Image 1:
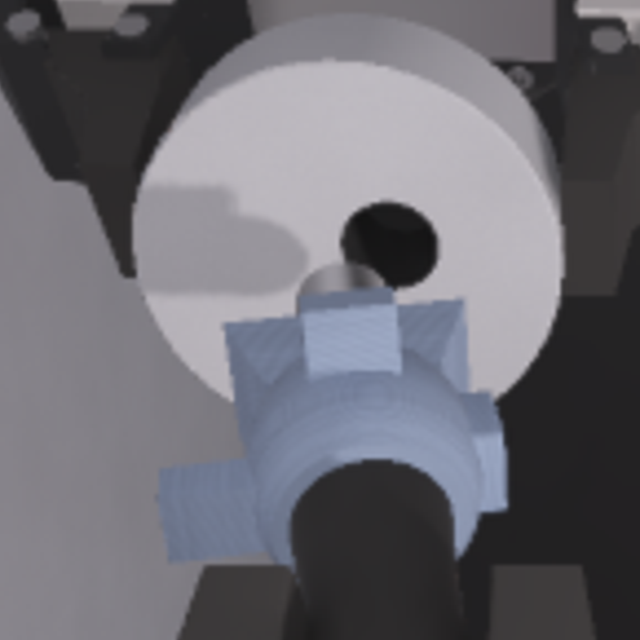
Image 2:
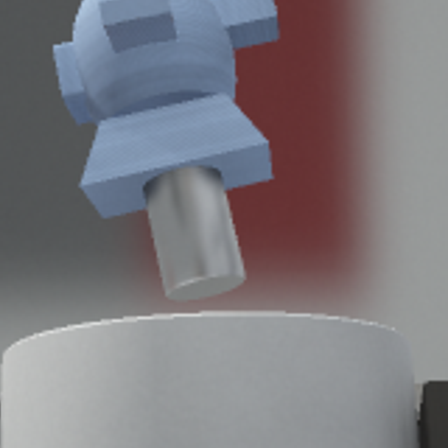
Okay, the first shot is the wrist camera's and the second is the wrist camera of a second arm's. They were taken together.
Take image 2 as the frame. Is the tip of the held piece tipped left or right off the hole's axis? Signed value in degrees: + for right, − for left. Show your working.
Tip at x=206, y=288
30 mm back along its center line: x=163, y=99
If it were straight, that would be at x=203, y=95
The difference has a component of 40.2 px left
At about 6.7 px/mm, that's 40.2 / 6.7 = 6.0 mm
Its tail end leans asin(6.0 / 30) = 12° that way, so its tip points right
=> 12
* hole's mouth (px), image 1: x=390, y=246
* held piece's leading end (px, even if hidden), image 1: x=342, y=302
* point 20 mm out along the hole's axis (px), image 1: x=370, y=326
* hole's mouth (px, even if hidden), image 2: x=168, y=353
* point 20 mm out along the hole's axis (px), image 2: x=168, y=213
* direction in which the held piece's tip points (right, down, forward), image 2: [0.25, 0.93, -0.27]
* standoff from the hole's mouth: 9.5 mm
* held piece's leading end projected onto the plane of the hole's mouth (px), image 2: x=207, y=354
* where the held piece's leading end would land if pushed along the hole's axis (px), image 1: x=353, y=266
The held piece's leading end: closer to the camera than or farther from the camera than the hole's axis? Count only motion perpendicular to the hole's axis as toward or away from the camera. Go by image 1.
farther
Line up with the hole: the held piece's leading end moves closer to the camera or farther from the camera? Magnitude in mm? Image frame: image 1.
closer, 4.1 mm
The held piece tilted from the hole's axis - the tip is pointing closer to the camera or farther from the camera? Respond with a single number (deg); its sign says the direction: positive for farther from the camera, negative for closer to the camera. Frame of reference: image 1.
5
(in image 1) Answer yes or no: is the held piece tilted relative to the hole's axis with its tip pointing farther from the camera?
yes
